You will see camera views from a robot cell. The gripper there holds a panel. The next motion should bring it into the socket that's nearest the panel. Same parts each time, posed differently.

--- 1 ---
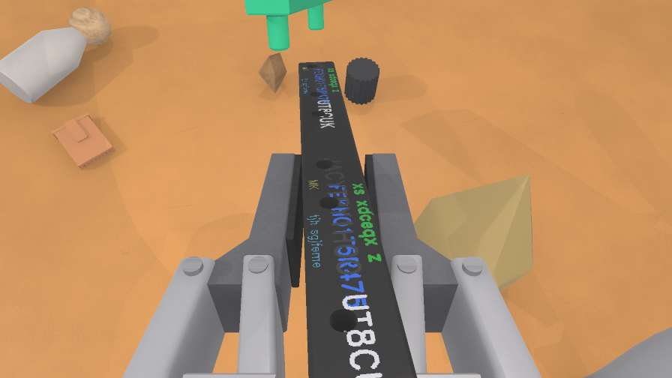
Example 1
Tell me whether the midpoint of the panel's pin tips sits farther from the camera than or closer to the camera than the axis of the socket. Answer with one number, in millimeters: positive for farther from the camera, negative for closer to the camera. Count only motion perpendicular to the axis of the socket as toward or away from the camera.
-5

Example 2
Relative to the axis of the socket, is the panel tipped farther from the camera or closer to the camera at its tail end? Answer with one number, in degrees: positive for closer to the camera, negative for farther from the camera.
-6
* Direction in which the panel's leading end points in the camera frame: [0.02, 0.89, 0.46]

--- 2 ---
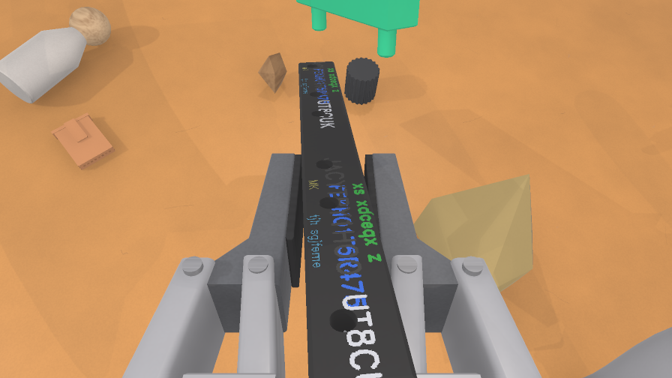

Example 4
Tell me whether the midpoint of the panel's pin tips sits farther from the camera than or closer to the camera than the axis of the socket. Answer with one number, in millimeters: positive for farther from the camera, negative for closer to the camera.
7

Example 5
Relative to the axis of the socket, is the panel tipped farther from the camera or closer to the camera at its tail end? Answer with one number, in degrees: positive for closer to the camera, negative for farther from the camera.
0

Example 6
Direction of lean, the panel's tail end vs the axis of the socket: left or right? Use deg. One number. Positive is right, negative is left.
0
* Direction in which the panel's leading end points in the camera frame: [0.01, 0.83, 0.55]

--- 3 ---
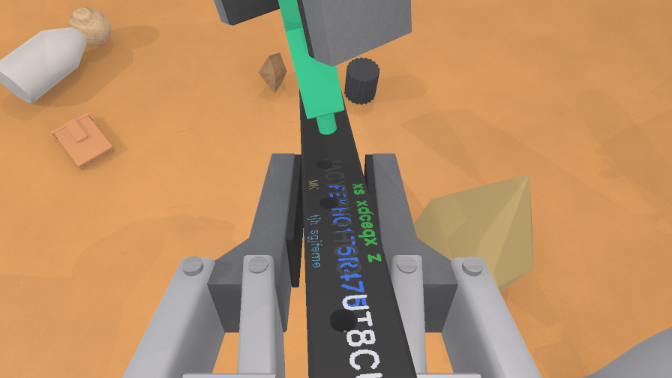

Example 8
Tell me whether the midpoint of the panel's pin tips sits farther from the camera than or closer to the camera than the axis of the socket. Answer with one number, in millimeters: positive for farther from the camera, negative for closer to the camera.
0

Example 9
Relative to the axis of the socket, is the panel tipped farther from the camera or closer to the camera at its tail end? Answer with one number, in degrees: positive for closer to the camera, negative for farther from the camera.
4

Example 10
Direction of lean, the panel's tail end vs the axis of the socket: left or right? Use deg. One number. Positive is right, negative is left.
-10
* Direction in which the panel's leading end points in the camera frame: [0.18, 0.78, 0.60]

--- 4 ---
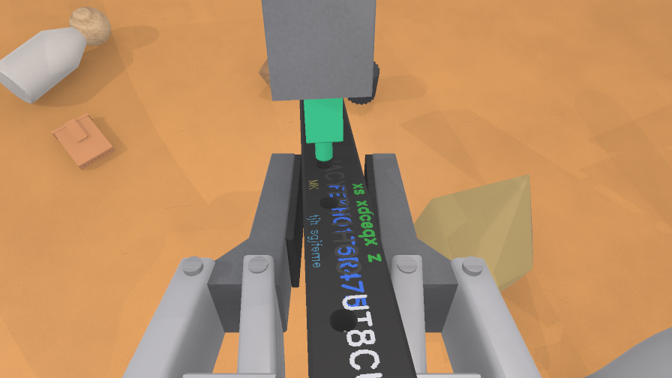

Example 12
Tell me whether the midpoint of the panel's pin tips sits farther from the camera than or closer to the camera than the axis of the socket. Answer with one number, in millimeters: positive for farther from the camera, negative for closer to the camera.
0

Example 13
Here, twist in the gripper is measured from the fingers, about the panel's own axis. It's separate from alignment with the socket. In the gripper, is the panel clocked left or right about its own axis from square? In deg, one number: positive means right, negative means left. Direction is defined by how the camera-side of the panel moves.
0

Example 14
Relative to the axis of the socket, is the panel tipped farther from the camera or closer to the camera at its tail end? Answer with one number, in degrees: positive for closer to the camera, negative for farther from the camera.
0

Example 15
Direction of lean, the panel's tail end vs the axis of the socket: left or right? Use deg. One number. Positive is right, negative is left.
0
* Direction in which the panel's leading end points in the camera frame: [0.01, 0.83, 0.55]

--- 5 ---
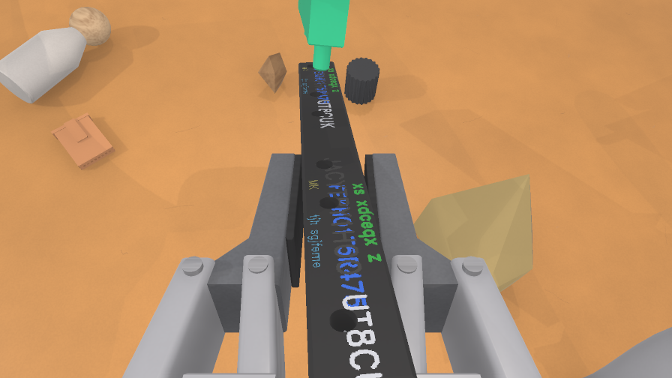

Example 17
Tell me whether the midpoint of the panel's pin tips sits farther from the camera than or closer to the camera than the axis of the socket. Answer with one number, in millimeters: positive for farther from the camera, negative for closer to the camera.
15

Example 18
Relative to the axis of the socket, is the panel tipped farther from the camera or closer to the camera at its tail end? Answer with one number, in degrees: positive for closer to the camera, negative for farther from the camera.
0

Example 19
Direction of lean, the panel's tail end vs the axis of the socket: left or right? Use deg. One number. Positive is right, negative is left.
8
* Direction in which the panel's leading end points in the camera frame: [-0.12, 0.83, 0.54]

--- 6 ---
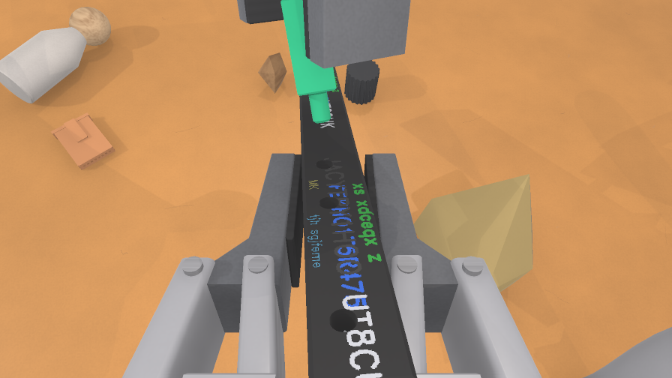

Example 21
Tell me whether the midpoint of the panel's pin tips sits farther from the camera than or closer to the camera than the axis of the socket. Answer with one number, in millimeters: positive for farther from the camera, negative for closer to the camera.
-3

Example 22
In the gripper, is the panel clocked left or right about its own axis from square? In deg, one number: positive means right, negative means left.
-25

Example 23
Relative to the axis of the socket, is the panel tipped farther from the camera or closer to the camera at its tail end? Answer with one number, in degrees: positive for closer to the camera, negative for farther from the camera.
-17

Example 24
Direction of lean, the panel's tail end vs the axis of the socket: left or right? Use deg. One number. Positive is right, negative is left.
-8
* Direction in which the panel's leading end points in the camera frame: [0.16, 0.94, 0.29]

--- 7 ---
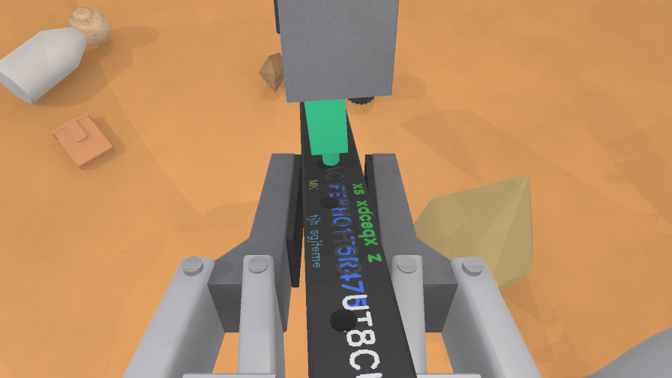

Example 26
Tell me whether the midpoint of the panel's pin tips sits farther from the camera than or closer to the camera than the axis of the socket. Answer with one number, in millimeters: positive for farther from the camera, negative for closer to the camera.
0

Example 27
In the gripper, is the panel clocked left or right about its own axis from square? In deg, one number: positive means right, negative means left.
-7

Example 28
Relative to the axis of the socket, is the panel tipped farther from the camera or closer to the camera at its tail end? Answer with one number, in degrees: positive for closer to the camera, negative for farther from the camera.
13

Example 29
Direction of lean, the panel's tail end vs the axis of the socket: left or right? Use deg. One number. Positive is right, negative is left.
-3
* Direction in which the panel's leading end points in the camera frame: [0.06, 0.69, 0.73]

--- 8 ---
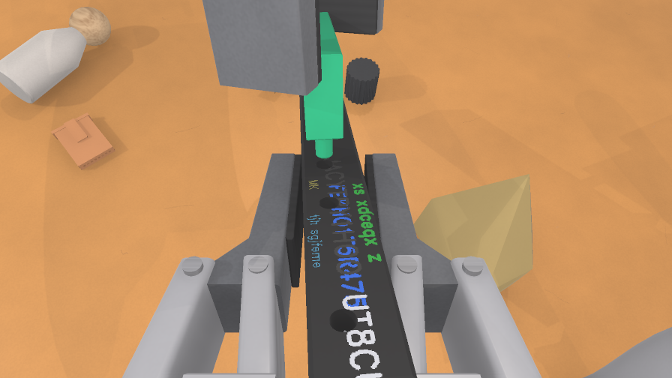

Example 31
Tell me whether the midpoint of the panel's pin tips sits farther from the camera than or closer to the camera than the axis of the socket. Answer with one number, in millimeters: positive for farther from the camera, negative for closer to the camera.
0

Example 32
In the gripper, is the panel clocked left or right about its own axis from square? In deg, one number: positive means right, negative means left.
25

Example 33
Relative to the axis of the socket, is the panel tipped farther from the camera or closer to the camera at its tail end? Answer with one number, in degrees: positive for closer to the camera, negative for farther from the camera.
0

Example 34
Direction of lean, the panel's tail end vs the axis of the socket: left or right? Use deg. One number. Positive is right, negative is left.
0
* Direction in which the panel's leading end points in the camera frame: [0.01, 0.83, 0.56]
